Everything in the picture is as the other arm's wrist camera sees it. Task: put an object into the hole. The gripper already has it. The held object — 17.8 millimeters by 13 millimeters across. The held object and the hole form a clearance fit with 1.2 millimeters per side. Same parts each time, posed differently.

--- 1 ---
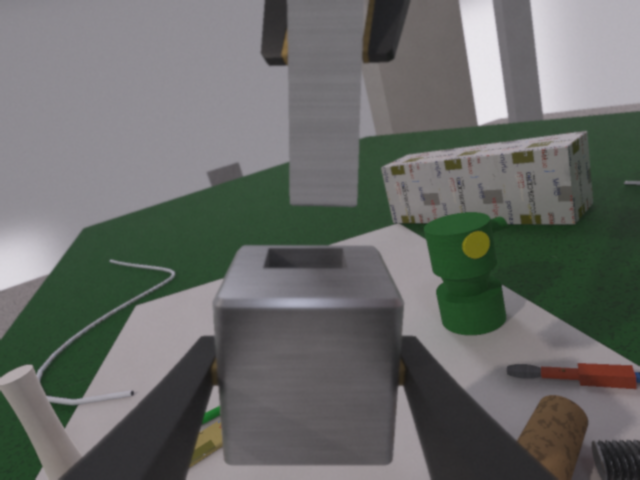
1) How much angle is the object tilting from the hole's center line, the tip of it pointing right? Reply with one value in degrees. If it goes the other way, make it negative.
0.0

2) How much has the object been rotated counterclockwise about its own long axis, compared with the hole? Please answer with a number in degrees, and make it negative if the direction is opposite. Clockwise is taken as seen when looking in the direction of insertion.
-5.3

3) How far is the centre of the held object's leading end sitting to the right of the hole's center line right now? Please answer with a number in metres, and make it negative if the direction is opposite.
0.0050

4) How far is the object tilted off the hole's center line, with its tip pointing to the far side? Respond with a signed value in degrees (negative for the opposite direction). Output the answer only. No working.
0.0

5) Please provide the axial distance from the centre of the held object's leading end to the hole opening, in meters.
0.0115 m

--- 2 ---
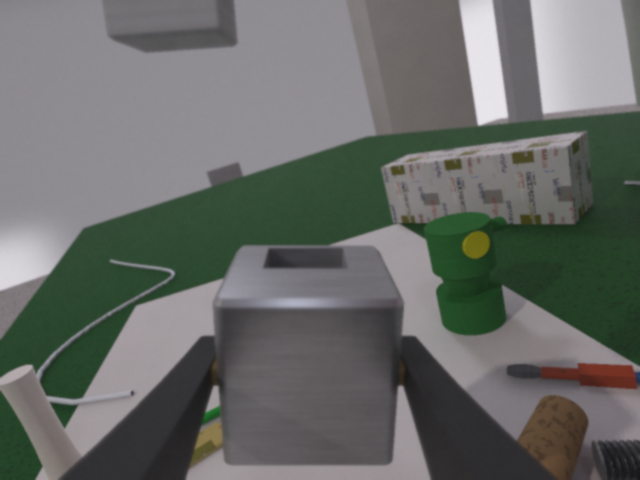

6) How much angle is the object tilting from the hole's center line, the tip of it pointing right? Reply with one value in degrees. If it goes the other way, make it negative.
2.7

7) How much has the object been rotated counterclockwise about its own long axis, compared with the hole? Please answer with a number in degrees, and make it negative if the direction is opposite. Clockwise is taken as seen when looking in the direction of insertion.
-3.8

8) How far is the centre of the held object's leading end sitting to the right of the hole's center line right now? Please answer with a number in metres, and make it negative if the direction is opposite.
-0.0243

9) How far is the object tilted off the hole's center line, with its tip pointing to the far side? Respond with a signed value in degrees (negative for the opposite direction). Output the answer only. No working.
-2.9

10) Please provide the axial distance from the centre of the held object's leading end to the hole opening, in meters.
0.0470 m

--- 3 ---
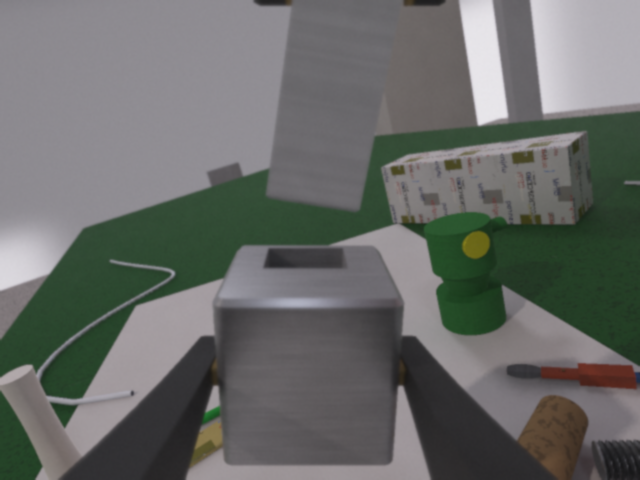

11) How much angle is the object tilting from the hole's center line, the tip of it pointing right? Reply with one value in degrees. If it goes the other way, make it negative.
-9.2

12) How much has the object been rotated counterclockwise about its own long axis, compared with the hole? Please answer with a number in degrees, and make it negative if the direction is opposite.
0.0

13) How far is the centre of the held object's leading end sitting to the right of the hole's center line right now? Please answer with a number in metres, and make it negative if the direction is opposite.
0.0015

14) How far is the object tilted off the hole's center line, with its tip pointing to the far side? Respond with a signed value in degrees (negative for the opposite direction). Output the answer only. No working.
0.2

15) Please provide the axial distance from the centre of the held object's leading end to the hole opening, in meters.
0.0190 m

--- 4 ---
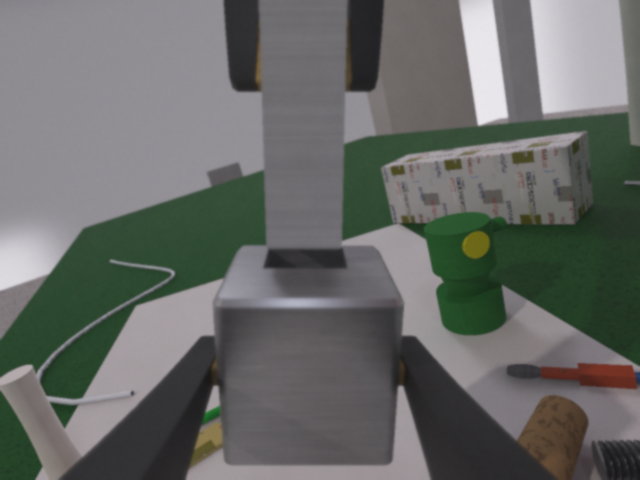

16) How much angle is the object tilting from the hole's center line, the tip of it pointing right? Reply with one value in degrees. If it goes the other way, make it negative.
0.0

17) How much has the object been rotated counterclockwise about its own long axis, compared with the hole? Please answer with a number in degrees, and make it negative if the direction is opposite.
0.0

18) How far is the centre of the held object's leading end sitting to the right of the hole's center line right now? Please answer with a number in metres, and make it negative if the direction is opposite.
-0.0003

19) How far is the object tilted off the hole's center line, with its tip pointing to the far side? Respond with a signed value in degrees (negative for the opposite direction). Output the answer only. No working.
-0.2

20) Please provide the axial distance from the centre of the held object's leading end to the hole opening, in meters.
0.0043 m

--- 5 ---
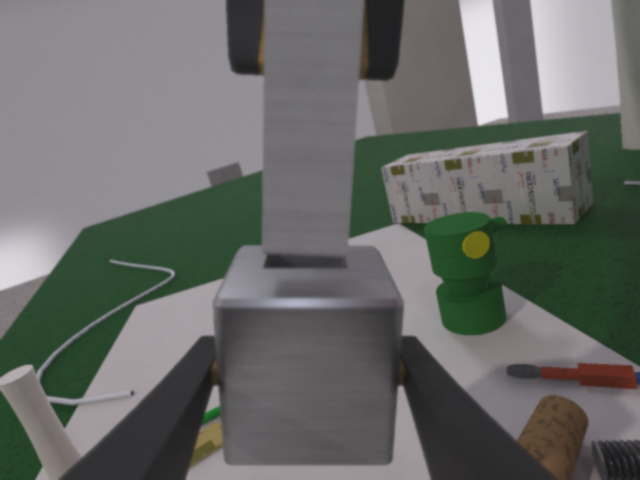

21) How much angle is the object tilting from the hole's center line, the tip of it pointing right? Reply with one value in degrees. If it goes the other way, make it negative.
-2.2

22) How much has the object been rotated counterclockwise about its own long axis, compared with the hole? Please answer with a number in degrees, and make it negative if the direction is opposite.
-1.9

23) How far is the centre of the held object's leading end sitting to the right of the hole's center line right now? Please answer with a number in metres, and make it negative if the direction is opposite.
0.0000

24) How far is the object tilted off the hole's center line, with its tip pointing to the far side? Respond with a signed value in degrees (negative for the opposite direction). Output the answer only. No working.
-2.4

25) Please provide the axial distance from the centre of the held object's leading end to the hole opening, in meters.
0.0068 m

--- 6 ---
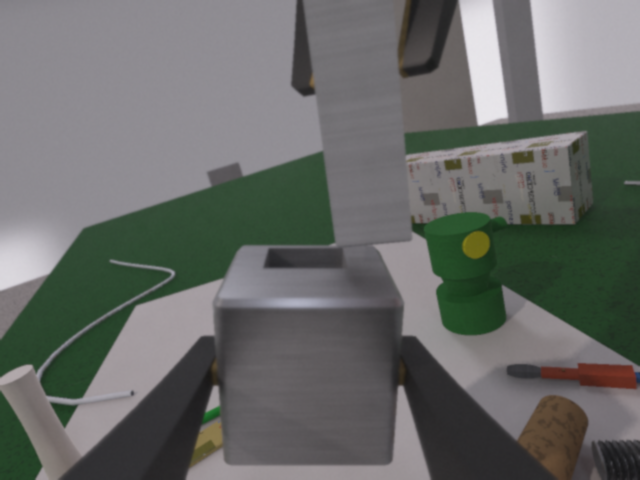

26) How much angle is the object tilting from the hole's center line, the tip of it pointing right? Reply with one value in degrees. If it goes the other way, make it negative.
8.4

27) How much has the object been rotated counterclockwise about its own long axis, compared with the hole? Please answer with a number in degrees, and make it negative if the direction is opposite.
-8.6

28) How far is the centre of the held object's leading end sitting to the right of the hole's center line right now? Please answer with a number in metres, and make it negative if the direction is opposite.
0.0171

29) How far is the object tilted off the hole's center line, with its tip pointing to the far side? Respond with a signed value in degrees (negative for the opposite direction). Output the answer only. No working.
-0.3

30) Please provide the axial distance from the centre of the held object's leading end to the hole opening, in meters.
0.0058 m

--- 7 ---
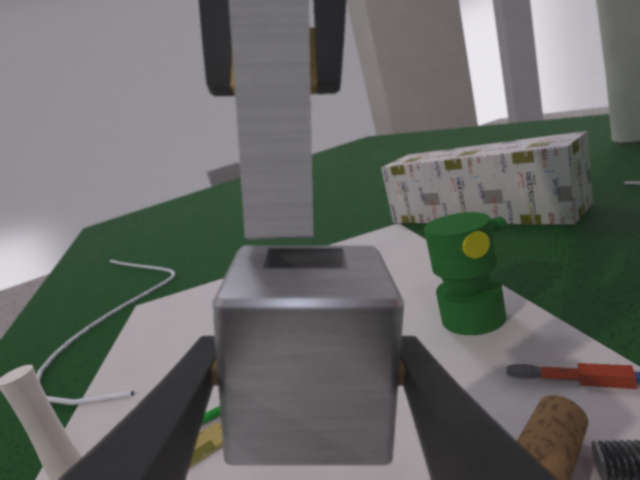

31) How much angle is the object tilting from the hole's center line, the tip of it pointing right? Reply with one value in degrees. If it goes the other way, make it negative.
1.2

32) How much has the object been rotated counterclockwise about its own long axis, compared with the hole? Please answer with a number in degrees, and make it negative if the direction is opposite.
0.9

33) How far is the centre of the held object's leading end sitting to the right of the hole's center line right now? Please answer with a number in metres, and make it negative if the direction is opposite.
-0.0066

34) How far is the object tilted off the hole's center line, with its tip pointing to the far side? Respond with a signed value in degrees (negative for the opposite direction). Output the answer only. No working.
-0.1

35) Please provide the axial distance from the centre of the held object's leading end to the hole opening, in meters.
0.0038 m

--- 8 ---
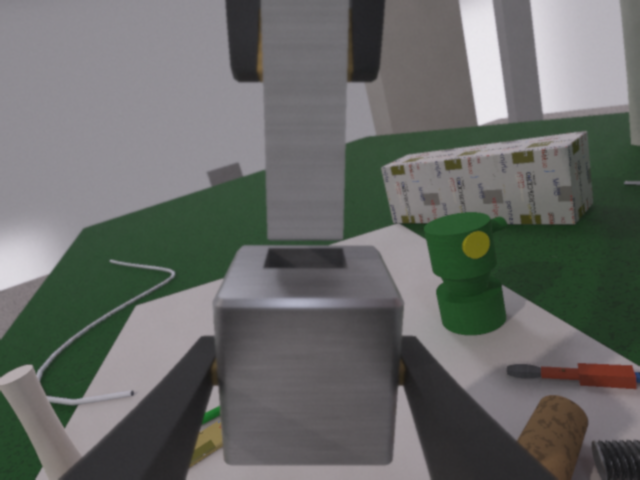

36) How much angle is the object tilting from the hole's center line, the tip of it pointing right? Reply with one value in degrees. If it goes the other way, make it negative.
0.0

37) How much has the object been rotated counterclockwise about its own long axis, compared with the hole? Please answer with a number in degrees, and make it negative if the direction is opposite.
0.0

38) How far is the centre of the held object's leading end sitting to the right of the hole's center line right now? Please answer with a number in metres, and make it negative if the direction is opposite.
0.0000

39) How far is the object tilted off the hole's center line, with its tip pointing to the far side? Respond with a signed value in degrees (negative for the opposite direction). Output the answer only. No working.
0.0

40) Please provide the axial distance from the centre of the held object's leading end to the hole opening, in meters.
0.0064 m
